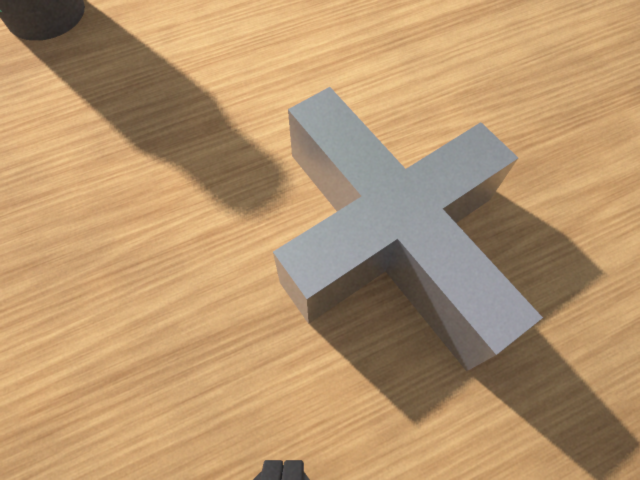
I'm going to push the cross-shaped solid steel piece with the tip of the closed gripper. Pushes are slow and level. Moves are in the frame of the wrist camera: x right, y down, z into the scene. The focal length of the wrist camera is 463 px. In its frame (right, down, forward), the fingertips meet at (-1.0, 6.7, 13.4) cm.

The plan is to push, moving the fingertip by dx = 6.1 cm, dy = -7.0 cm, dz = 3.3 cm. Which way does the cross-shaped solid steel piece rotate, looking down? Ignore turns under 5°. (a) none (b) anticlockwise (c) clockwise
b

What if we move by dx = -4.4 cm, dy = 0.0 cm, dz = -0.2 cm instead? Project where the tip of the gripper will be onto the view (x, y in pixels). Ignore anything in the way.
(129, 476)

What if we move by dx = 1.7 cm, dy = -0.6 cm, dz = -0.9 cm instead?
(342, 467)

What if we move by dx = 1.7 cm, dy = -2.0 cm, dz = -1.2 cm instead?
(345, 420)
